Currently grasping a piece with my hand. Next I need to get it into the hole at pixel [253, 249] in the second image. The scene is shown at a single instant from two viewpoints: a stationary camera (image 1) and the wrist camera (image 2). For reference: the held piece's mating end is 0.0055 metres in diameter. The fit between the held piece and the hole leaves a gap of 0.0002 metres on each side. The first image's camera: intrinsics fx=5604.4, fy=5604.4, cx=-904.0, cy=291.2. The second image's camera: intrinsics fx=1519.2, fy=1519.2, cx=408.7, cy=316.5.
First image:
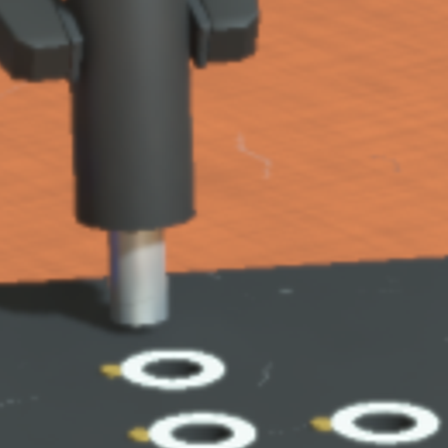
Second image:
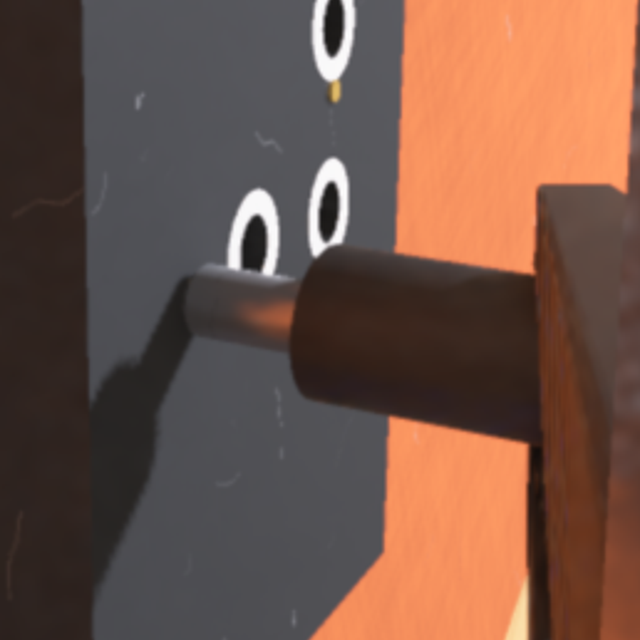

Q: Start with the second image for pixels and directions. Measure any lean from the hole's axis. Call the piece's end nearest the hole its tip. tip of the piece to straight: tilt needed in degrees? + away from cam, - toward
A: -5°

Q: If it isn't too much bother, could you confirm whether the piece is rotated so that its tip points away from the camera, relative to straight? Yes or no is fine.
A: Yes

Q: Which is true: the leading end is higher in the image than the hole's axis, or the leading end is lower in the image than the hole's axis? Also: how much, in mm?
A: 4 mm lower

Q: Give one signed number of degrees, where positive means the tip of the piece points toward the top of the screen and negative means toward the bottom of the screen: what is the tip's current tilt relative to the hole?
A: 2

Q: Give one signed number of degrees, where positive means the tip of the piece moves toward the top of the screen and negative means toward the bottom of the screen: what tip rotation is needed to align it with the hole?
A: -2

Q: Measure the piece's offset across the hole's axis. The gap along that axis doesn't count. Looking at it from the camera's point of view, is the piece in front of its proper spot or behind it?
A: front

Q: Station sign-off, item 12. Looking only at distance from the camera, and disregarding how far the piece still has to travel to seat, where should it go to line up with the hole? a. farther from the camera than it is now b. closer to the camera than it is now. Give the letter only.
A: a

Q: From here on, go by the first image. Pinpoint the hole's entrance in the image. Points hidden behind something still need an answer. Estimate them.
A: (172, 369)

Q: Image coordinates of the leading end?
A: (139, 325)

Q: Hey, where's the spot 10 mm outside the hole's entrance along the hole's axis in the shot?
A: (172, 271)

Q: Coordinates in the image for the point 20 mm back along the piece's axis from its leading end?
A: (131, 126)

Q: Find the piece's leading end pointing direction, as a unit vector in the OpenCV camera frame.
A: [0.08, 0.96, 0.25]

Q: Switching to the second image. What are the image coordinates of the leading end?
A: (195, 298)

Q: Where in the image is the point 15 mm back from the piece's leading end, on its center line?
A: (376, 331)

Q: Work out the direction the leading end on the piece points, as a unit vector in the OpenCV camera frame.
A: [-0.92, -0.16, 0.37]

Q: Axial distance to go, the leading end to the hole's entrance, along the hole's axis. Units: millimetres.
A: 0 mm

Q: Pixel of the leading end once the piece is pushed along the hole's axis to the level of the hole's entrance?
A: (191, 298)

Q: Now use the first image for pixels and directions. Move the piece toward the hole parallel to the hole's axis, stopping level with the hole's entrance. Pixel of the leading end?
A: (139, 328)
